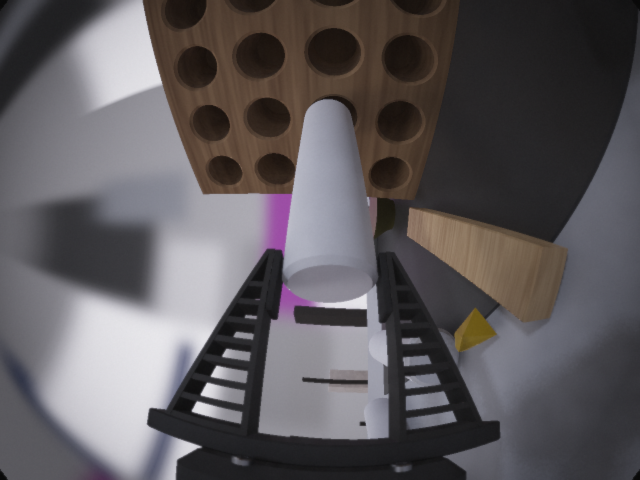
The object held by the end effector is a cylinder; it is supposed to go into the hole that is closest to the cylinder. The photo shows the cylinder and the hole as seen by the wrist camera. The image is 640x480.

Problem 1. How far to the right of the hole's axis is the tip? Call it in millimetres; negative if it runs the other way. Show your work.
Tip at [328, 119], hole at [333, 118]
Gap along the axis ≈ 2.6 mm
Pushed straight in, it lands at [328, 118]
Its miss has a component of 5.6 px to the left
Scale that way ≈ 1.48 px/mm
Offset = 5.6 / 1.48 = 3.8 mm
=> -3.8
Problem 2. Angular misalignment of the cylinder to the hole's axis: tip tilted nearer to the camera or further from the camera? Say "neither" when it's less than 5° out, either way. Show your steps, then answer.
Tip at [328, 119]
50 mm back along its center line: [328, 159]
If it were straight, that would be at [323, 158]
The difference has a component of 1.1 px further from the camera
At about 1.62 px/mm, that's 1.1 / 1.62 = 0.7 mm
Its rear end leans asin(0.7 / 50) = 1° that way, so its tip points nearer to the camera
=> neither
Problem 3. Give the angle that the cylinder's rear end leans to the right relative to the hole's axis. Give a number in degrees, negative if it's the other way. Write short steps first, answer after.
Tip at [328, 119]
50 mm back along its center line: [328, 159]
If it were straight, that would be at [323, 158]
The difference has a component of 5.4 px to the right
At about 1.97 px/mm, that's 5.4 / 1.97 = 2.7 mm
Its rear end leans asin(2.7 / 50) = 3° that way, so its tip points to the left
=> 3
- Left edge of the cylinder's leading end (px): [307, 118]
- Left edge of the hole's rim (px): [310, 116]
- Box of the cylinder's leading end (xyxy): [307, 101, 348, 136]
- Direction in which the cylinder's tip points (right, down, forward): [0.02, -0.80, 0.60]
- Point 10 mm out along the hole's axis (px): [333, 124]
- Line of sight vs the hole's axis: 23°
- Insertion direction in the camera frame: [0.07, -0.78, 0.62]
